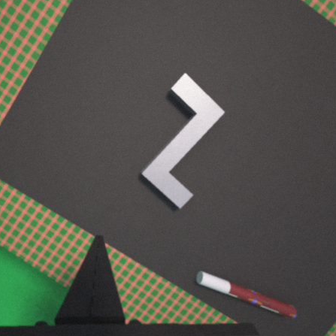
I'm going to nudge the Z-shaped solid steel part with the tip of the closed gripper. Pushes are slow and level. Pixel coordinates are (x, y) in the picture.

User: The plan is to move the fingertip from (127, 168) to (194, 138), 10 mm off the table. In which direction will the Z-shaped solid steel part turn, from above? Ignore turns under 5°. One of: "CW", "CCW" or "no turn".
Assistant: CCW
